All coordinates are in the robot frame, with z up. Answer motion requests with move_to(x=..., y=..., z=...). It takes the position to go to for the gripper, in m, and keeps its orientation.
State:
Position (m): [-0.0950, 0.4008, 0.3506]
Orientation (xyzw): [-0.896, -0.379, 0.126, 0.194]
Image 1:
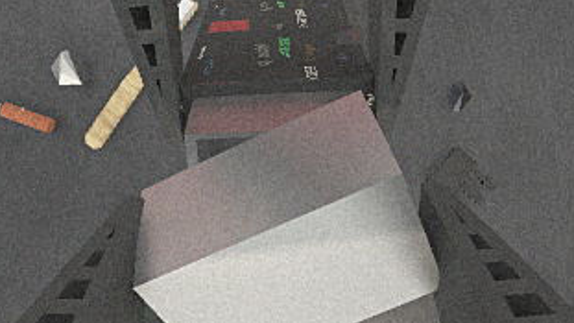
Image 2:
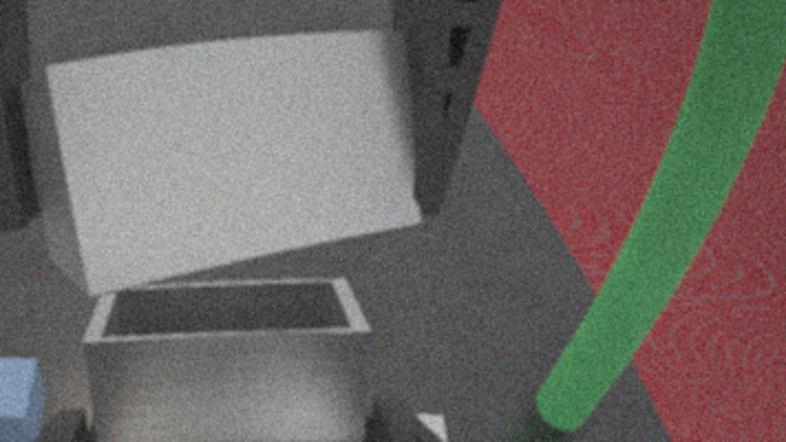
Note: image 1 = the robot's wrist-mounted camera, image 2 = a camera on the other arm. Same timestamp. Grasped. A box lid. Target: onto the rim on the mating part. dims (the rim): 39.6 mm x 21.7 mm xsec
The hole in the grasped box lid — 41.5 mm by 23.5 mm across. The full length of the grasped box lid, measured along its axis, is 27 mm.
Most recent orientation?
[-0.896, -0.379, 0.126, 0.194]
